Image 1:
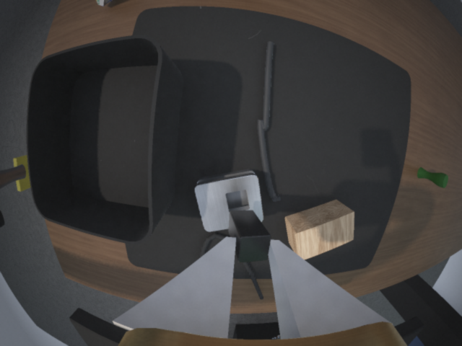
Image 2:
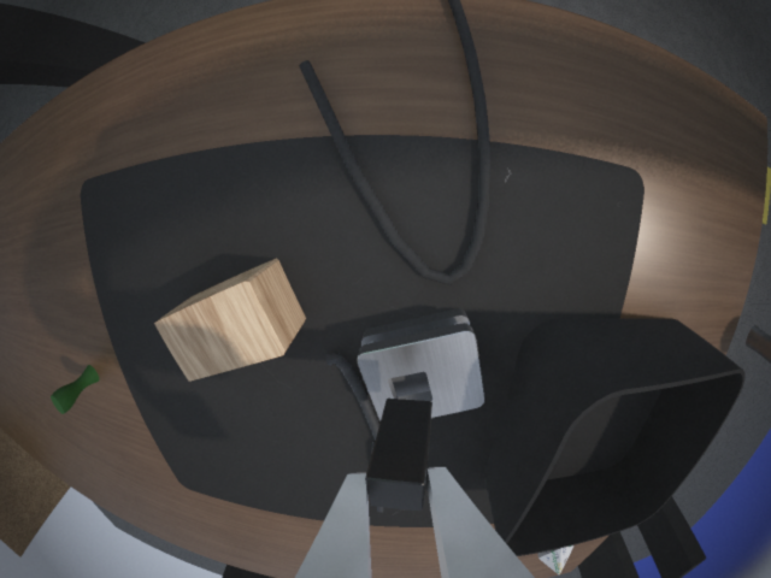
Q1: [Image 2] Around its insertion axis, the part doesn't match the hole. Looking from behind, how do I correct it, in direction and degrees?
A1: Counter-clockwise by 13°

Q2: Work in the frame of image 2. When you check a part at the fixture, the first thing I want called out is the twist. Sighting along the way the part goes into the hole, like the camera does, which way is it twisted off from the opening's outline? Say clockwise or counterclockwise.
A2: clockwise

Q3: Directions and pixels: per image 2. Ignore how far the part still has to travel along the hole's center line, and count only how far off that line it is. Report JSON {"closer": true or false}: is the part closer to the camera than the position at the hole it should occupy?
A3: {"closer": true}

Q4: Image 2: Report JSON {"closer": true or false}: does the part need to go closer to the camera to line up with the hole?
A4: {"closer": false}

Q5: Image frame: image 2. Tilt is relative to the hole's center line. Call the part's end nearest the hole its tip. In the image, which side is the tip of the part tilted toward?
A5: Right

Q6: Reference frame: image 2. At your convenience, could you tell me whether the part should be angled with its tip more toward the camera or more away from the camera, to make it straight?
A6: Away

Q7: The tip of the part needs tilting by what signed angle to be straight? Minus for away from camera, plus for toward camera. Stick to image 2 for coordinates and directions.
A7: -2°

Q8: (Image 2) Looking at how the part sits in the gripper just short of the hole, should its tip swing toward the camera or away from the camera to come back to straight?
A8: Its tip should swing 2° away from the camera.
